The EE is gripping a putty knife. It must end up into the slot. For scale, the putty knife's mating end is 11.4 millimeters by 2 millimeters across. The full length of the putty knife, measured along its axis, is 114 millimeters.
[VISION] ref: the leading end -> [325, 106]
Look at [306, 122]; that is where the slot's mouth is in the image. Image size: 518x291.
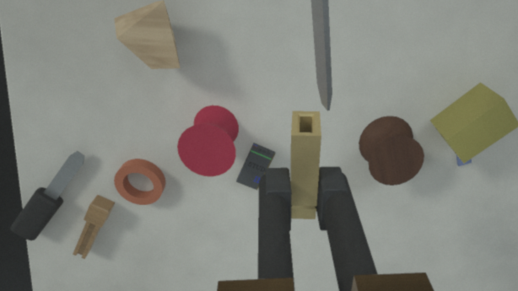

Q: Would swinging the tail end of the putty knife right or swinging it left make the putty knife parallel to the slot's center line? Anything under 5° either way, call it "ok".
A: right

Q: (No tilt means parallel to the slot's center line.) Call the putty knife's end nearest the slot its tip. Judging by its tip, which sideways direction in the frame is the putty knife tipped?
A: Right

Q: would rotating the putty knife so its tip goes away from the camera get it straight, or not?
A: no

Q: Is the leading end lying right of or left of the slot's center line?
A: right

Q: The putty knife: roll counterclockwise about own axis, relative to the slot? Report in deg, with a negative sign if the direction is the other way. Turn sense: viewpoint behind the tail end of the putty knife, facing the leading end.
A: 18.7
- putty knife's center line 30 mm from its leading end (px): [320, 27]
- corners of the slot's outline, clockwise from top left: [299, 114], [312, 114], [312, 131], [299, 131]
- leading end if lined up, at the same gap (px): [306, 106]
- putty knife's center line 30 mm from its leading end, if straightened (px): [331, 25]
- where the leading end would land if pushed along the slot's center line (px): [324, 123]
